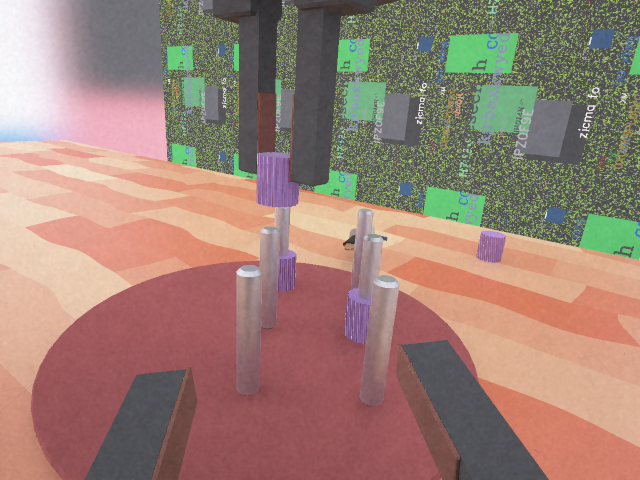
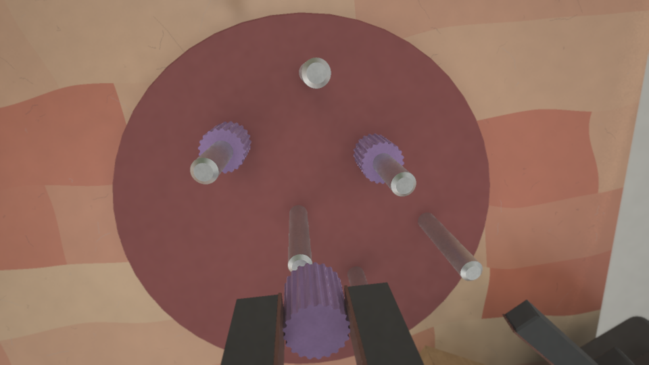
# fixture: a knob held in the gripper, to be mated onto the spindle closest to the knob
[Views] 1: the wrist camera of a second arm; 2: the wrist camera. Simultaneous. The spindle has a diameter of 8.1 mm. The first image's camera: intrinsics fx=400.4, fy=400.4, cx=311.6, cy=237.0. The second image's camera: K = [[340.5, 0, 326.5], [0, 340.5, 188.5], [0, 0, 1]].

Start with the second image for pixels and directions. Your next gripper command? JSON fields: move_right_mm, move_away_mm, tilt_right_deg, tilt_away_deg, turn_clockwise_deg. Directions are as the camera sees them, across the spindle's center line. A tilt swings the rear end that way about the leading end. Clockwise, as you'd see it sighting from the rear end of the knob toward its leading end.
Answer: {"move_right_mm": -3.5, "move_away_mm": 0.1, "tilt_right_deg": 0, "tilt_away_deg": 0, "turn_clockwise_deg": 0}
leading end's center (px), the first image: (277, 202)
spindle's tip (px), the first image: (270, 228)
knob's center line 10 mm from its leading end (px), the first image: (278, 177)
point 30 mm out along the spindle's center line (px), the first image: (272, 155)
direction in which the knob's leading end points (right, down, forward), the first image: [-0.06, 0.95, 0.32]
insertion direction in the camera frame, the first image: [-0.06, 0.95, 0.32]
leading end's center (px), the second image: (312, 286)
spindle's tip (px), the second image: (300, 267)
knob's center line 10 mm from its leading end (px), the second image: (314, 309)
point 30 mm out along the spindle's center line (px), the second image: (302, 332)
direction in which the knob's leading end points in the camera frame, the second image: [-0.09, -0.32, 0.94]
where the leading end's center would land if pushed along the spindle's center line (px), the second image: (310, 265)
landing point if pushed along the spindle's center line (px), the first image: (276, 230)
